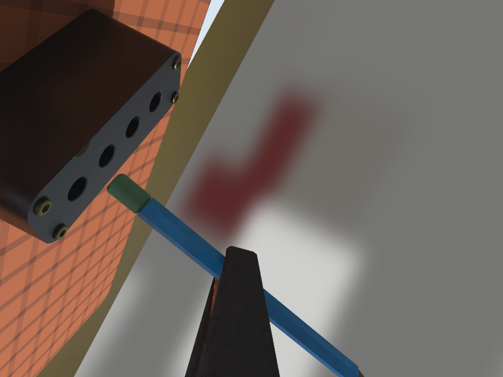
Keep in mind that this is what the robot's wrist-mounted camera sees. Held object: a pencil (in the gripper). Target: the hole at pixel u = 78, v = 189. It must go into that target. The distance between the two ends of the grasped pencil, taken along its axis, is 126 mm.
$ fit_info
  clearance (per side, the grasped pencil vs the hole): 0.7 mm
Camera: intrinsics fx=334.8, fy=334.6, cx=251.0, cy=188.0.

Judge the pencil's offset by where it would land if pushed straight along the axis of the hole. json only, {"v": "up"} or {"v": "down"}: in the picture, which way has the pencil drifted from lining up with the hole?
{"v": "up"}
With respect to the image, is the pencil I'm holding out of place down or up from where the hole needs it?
up
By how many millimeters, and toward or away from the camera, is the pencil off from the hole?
8.4 mm toward the camera.
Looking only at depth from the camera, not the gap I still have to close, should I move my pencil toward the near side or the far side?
Toward the far side.
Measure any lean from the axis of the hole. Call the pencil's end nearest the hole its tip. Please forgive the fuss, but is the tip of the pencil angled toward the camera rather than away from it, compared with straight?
Yes
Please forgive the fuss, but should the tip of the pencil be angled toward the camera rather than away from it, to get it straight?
No
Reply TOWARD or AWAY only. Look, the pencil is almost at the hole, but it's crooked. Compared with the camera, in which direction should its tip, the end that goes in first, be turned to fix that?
AWAY
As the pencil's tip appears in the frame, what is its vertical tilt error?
Tip tilted up
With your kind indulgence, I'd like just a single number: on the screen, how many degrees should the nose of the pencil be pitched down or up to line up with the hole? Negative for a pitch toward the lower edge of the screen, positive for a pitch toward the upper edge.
-11°
